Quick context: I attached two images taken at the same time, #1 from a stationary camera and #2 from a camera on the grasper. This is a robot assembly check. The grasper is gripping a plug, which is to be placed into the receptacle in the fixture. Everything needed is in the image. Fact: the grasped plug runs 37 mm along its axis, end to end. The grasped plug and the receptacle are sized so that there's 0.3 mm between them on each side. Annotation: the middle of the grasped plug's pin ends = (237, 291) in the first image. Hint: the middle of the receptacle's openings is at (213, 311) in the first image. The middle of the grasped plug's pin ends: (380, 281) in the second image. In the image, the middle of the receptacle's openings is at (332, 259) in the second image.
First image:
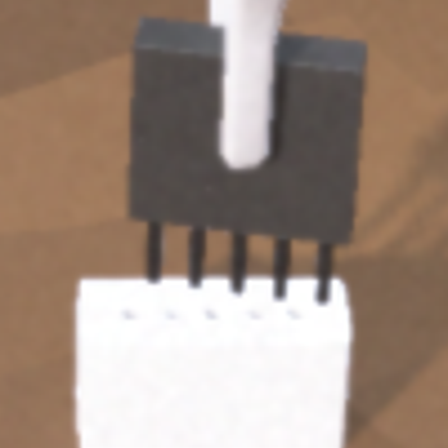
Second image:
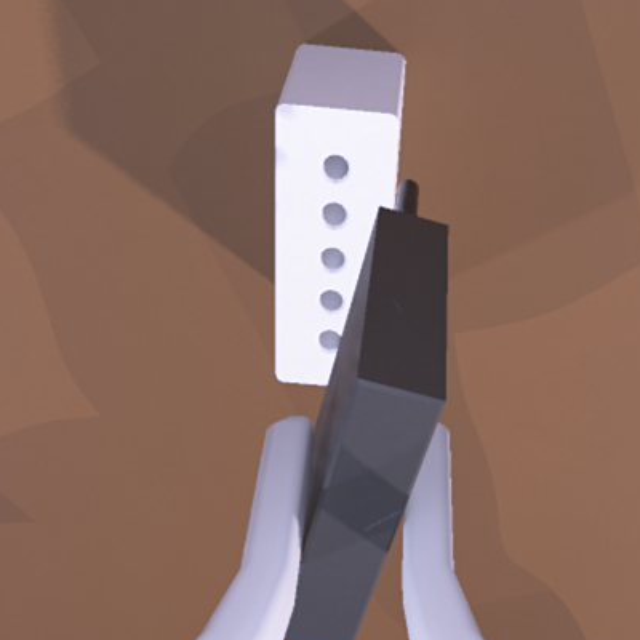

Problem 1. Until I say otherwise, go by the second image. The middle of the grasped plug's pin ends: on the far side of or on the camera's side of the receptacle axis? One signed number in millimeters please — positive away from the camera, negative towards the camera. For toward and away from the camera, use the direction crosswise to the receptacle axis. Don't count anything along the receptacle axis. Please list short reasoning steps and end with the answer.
The second image: tip at (380, 281), receptacle at (332, 259)
The first image: tip at (237, 291), receptacle at (213, 311)
Let g be the gap along the axis, d the offset away from the second image's camera, and s the offset to the right in the second image
s ≈ 5.2 mm
In the second image it looks 1.1 mm out along the axis: 0.48 g + 0.88 d - 0.04 s = 1.1
In the first image it looks 2.6 mm out along the axis: 0.77 g - 0.01 d - 0.64 s = 2.6
Solving: g = 7.7 mm, d = -2.7 mm
Final answer: -2.7
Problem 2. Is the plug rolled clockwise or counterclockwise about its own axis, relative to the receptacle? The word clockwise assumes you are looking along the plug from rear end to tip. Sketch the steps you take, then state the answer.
Across its tip, its midline runs from (370, 279) to (389, 284)
Matched to the receptacle, that would run from (370, 281) to (390, 282)
So it's rolled about 12° clockwise
Final answer: Clockwise
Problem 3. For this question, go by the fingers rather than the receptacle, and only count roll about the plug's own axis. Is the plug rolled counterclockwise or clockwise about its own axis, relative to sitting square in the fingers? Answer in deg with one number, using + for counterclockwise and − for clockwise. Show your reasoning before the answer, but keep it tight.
Across its tip, its midline runs from (370, 279) to (389, 284)
Square in the fingers, that would run from (370, 281) to (390, 282)
So it's rolled about 17° clockwise
Final answer: -17
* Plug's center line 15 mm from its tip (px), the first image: (242, 194)
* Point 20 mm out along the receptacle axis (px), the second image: (312, 363)
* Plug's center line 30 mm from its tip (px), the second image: (359, 470)
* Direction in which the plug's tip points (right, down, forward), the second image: [0.02, -0.65, 0.76]
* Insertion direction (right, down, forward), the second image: [0.02, -0.65, 0.76]
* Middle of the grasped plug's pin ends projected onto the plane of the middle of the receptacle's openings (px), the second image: (384, 245)
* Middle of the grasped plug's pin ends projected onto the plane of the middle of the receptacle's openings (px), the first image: (234, 339)
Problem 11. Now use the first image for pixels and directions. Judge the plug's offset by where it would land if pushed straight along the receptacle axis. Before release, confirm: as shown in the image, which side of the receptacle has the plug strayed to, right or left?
Right
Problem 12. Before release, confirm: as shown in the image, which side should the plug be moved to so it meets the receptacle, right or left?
Left
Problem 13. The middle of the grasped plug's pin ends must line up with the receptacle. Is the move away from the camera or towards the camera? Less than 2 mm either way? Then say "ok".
Away
